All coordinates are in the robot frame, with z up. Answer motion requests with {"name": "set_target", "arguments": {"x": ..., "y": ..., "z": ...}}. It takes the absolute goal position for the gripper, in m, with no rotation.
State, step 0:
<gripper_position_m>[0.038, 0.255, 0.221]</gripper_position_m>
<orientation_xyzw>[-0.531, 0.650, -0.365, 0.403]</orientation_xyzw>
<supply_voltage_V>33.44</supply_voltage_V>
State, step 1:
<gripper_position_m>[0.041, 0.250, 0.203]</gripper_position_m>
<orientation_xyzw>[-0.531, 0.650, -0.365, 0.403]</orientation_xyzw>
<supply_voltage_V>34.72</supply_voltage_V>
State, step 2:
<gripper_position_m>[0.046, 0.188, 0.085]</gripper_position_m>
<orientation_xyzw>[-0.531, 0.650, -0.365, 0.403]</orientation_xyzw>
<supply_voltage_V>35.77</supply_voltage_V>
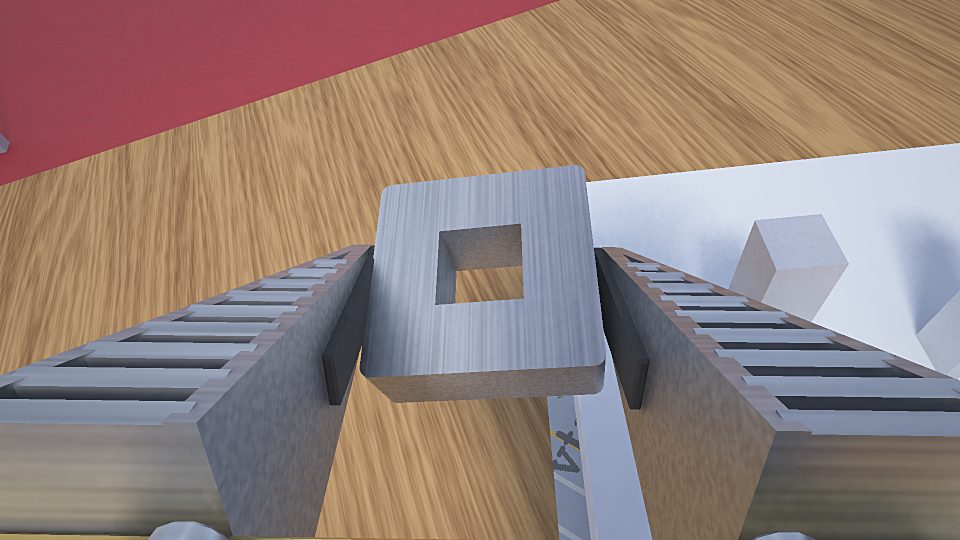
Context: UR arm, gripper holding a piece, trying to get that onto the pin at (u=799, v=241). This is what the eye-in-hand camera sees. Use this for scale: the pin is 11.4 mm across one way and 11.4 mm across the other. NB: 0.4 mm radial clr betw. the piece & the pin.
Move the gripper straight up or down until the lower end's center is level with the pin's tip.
{"name": "set_target", "arguments": {"x": 0.046, "y": 0.188, "z": 0.079}}
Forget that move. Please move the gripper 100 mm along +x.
{"name": "set_target", "arguments": {"x": 0.146, "y": 0.188, "z": 0.085}}
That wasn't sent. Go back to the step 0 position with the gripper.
{"name": "set_target", "arguments": {"x": 0.038, "y": 0.255, "z": 0.221}}
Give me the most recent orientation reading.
[-0.531, 0.650, -0.365, 0.403]
